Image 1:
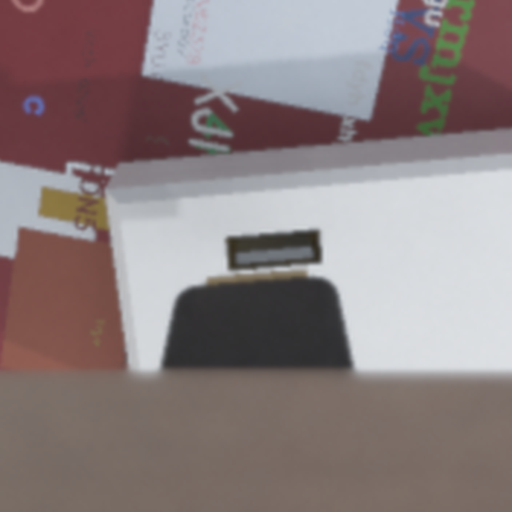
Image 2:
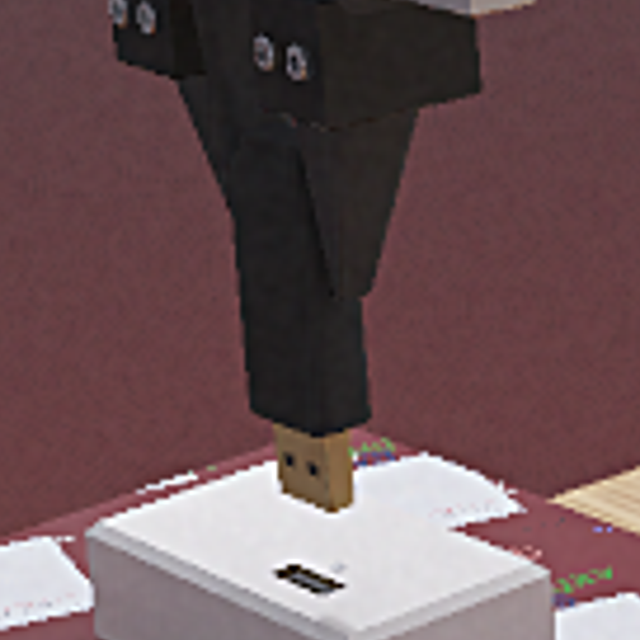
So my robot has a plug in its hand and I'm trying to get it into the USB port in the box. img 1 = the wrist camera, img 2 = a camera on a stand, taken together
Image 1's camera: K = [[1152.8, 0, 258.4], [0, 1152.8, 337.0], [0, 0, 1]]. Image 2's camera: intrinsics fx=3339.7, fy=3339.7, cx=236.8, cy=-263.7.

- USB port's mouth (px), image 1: (274, 250)
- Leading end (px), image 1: (258, 290)
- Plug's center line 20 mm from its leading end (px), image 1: (258, 350)
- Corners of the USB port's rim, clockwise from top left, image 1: (224, 236), (320, 228), (323, 264), (227, 272)
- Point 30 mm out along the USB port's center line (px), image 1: (277, 330)
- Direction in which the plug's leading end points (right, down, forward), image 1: [0.00, -0.35, 0.94]
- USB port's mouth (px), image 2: (308, 579)
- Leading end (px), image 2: (317, 499)
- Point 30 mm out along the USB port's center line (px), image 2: (289, 372)
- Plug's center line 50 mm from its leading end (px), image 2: (286, 148)
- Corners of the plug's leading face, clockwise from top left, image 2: (278, 493), (304, 484), (357, 505), (330, 515)
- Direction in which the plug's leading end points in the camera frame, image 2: [0.09, 0.99, 0.14]
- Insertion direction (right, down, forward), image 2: [0.09, 0.99, 0.14]
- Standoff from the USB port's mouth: 12 mm
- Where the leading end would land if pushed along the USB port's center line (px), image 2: (324, 580)
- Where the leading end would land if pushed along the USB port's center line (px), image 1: (258, 261)

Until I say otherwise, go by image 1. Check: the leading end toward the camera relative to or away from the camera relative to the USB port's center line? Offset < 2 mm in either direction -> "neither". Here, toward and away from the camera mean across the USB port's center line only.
neither

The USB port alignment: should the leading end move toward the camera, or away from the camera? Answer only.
Toward

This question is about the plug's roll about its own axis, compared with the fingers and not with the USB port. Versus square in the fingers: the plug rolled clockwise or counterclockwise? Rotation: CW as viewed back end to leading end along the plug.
Counterclockwise

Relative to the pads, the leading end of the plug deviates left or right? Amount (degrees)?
0 degrees

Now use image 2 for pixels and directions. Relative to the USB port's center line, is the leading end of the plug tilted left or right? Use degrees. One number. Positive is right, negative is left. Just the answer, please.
0

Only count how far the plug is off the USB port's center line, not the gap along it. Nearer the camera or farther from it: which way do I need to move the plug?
Farther from it.

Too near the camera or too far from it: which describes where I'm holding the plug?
Too near the camera.
